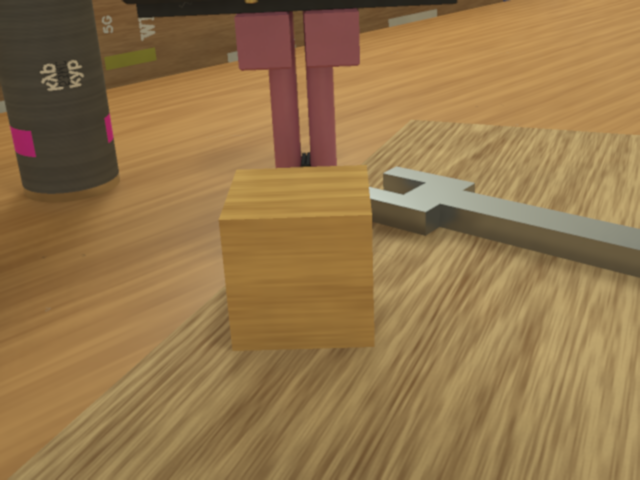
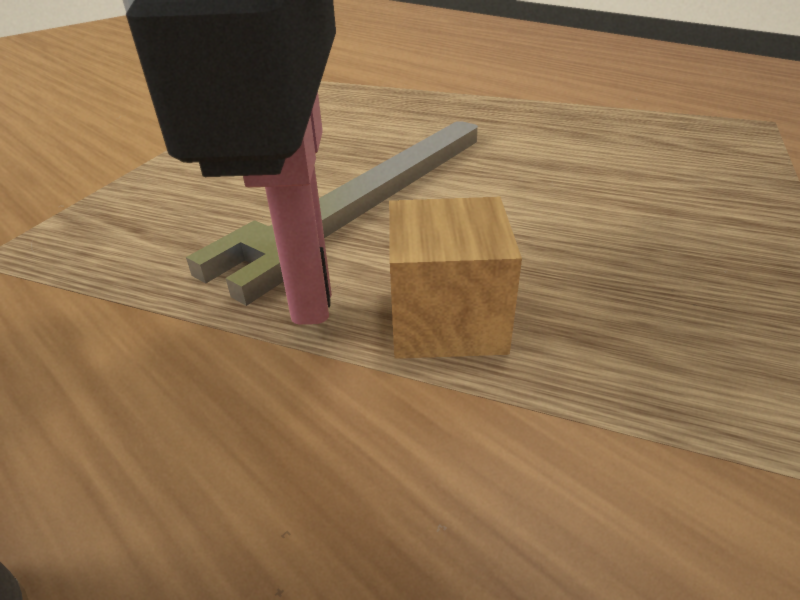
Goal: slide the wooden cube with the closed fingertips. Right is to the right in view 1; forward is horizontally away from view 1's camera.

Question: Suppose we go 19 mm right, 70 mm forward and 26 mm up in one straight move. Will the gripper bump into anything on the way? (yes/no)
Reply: no
